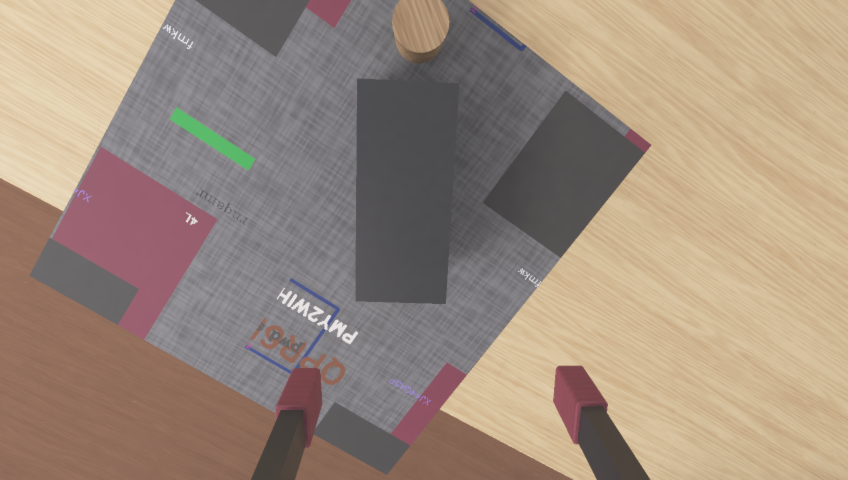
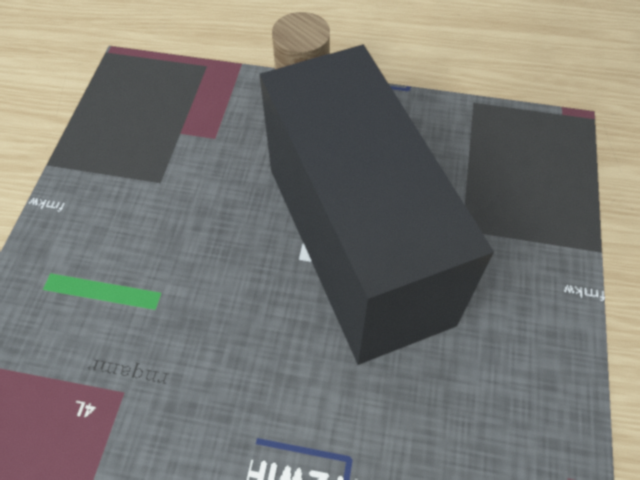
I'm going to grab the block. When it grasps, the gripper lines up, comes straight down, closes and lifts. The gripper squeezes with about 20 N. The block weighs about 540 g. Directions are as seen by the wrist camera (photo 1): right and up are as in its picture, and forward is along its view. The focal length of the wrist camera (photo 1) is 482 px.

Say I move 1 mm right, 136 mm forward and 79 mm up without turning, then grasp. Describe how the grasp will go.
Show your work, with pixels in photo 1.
Open fingertips: [369, 196] and [498, 196]
Their height above the table: 58 mm
Way in: a finger hits the block at [363, 190].
Answer: A finger hits the block on the way in.

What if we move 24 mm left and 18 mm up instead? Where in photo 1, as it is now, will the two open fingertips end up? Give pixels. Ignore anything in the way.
[253, 334] and [486, 332]

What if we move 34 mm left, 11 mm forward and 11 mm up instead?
[236, 348] and [455, 346]

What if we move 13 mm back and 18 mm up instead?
[313, 342] and [564, 340]

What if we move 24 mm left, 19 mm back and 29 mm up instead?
[230, 313] and [492, 311]
